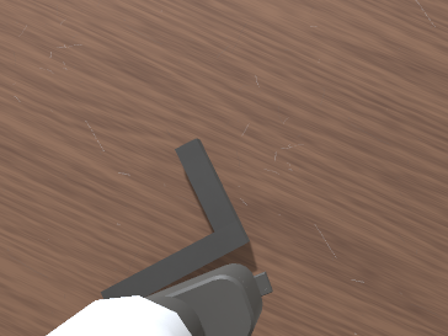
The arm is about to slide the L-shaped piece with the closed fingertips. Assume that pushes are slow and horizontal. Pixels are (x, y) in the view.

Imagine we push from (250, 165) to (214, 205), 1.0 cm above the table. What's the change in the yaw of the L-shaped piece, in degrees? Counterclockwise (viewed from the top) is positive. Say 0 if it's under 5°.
0
